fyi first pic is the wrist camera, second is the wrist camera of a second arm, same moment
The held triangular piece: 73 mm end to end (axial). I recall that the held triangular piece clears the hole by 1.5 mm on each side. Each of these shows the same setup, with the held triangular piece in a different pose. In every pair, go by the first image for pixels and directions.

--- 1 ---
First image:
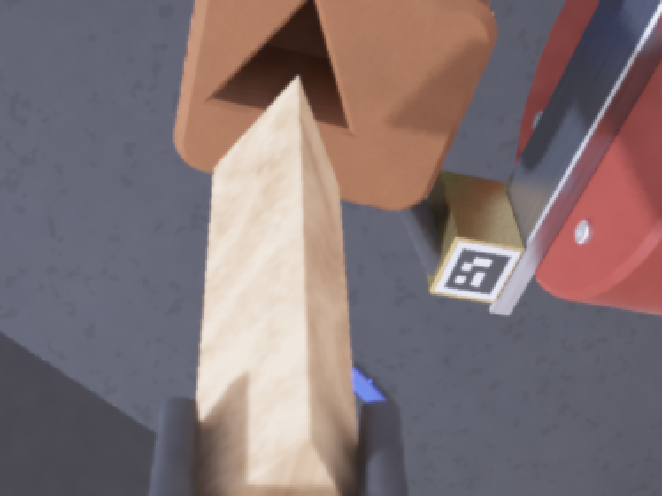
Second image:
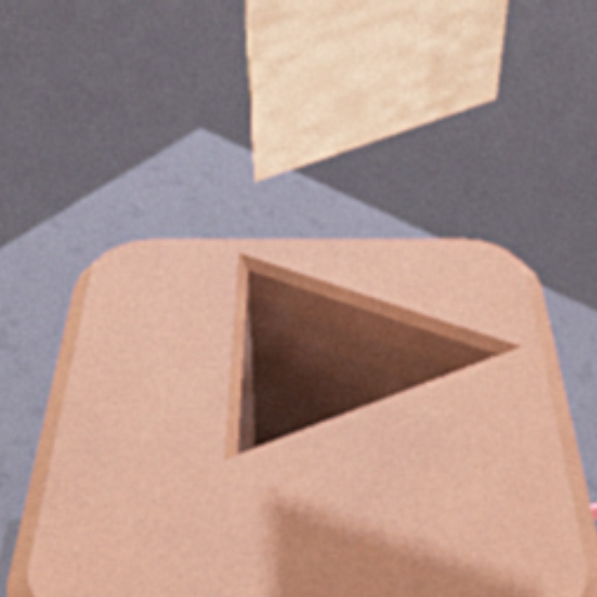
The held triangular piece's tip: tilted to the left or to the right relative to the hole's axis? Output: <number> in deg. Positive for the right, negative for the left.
-1
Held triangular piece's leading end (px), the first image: (283, 145)
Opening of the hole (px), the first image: (291, 79)
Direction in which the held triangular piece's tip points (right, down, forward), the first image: [0.00, -0.77, 0.64]

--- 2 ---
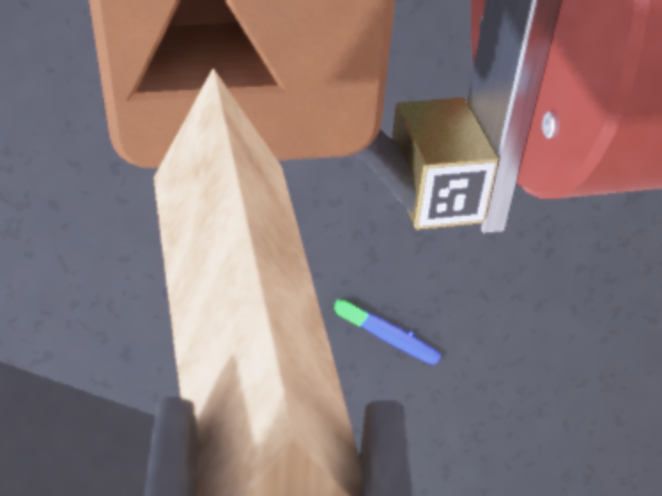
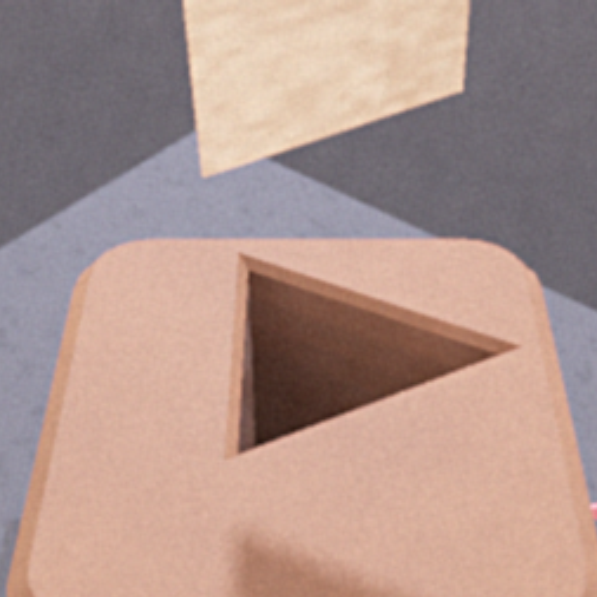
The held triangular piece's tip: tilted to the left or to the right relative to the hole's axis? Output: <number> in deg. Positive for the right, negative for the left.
-2
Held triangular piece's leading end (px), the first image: (216, 139)
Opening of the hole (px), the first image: (205, 51)
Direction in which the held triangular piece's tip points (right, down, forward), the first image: [-0.16, -0.77, 0.61]
